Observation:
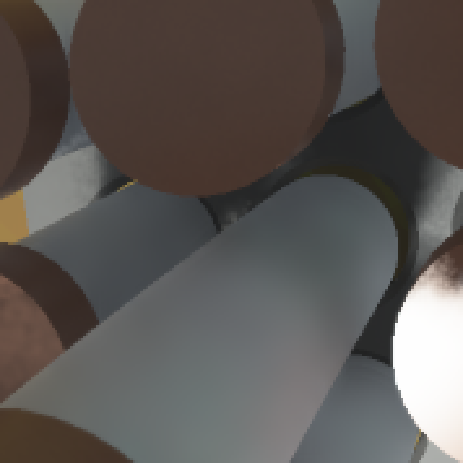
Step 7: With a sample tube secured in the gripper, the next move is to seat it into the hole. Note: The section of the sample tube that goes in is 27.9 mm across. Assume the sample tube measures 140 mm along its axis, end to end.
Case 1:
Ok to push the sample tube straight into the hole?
Yes. It's lined up and straight, so push it straight in.
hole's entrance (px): [336, 238]
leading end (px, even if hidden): [326, 246]
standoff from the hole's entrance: 9 mm
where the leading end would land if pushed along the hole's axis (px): [335, 236]
